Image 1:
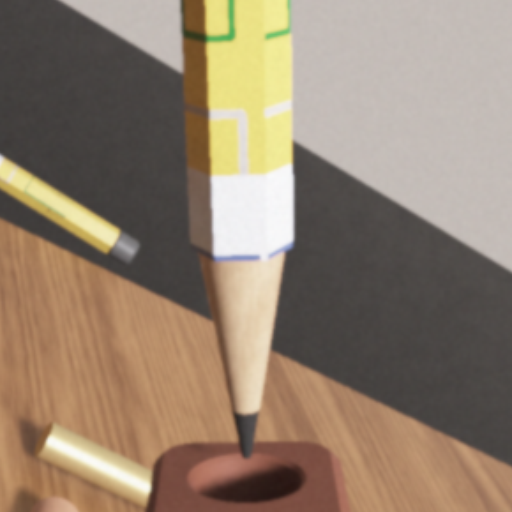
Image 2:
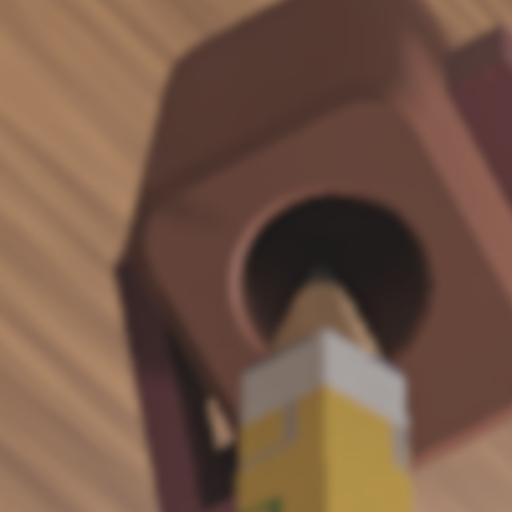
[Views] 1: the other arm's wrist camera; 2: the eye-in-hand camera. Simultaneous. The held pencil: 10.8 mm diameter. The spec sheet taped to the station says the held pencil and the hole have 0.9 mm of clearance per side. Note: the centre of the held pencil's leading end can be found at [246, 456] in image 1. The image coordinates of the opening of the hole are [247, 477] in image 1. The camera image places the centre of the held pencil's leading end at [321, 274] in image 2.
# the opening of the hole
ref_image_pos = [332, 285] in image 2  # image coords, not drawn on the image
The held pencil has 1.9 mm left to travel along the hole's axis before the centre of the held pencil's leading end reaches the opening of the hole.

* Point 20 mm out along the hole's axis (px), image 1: [245, 309]
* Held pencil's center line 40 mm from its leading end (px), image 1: [237, 103]
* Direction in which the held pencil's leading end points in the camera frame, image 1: [0.02, 0.91, 0.41]
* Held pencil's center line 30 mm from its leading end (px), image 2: [323, 446]
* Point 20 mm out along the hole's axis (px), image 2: [329, 378]
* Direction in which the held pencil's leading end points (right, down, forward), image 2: [-0.01, -0.31, 0.95]
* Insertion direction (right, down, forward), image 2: [0.00, -0.26, 0.97]
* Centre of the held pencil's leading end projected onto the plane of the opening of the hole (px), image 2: [321, 266]
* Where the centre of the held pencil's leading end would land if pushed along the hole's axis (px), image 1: [246, 471]
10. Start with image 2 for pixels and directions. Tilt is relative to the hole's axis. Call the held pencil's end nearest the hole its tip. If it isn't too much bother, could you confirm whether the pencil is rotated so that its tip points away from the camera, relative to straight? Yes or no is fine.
No
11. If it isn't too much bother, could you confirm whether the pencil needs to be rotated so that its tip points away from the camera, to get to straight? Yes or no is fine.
Yes
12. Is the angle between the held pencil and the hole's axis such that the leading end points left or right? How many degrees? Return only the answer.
Left, 1°
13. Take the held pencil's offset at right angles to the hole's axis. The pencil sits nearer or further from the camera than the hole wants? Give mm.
Nearer, 1.3 mm.
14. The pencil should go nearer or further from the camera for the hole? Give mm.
Further, 1.3 mm.
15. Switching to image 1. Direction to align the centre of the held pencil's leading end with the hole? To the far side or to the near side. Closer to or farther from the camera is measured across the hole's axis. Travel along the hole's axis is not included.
Near side
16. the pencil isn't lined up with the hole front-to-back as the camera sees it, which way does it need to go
forward, toward the camera
